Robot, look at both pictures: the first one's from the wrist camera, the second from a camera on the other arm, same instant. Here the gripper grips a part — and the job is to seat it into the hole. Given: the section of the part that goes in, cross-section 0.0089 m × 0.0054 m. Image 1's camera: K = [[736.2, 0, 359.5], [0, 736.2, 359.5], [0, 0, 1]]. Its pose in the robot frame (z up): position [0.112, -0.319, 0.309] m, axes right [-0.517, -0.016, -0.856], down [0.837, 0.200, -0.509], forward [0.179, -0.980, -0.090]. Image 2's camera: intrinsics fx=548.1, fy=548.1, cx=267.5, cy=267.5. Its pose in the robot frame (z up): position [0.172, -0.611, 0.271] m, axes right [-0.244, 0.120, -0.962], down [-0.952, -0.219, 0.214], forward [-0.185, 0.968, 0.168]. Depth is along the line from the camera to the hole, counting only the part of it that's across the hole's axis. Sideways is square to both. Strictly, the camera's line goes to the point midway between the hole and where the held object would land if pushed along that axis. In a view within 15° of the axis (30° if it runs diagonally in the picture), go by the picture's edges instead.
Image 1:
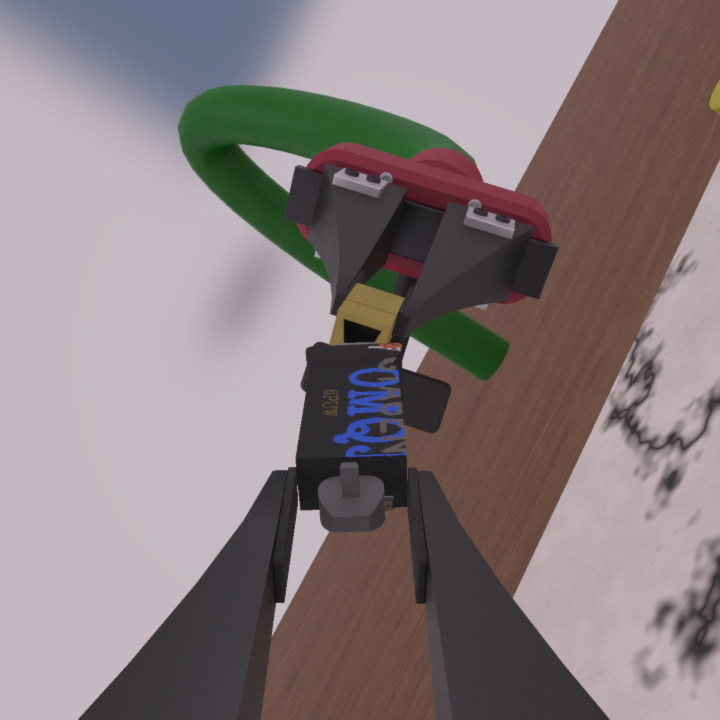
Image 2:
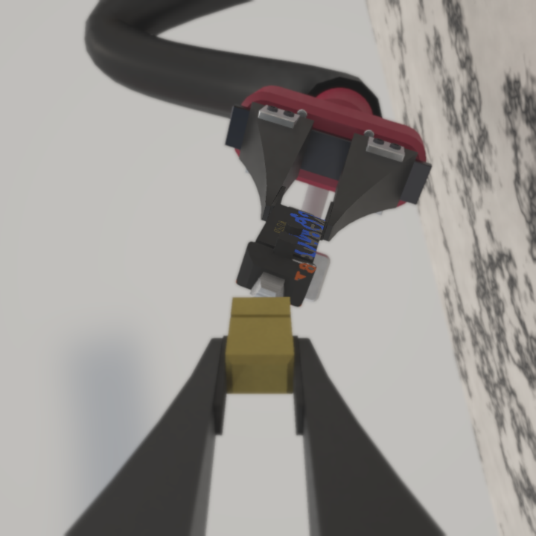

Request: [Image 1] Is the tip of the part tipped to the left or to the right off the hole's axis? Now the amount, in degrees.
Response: Left, 11°
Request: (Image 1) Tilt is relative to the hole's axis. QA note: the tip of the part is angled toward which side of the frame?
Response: Left
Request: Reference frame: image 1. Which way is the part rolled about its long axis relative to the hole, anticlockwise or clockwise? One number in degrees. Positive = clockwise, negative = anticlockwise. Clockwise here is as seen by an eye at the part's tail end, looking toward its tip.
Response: -17
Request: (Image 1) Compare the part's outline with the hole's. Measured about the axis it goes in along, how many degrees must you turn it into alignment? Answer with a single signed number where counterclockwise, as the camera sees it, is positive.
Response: -17 degrees
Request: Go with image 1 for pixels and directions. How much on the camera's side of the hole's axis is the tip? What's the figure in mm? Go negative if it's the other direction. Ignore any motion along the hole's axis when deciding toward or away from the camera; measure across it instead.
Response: 1.6
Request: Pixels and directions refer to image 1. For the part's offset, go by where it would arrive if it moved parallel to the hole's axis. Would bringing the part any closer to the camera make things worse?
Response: Yes
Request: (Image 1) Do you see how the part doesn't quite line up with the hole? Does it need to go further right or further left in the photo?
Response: It needs to go further left.
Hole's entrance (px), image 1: [359, 335]
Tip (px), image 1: [355, 349]
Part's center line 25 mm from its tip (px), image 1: [354, 402]
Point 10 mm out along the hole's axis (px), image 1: [350, 351]
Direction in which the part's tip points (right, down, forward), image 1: [0.01, -0.42, 0.91]
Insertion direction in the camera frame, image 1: [0.19, -0.37, 0.91]
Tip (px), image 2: [266, 295]
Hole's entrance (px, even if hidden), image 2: [261, 314]
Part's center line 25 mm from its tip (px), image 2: [283, 256]
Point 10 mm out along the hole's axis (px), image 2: [261, 294]
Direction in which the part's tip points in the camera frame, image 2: [-0.19, 0.42, -0.89]
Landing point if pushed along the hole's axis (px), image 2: [266, 320]
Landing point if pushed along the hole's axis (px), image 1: [365, 332]
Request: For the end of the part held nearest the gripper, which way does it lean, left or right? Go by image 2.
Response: right
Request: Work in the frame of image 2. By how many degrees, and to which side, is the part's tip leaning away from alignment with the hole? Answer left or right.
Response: 11 degrees, left
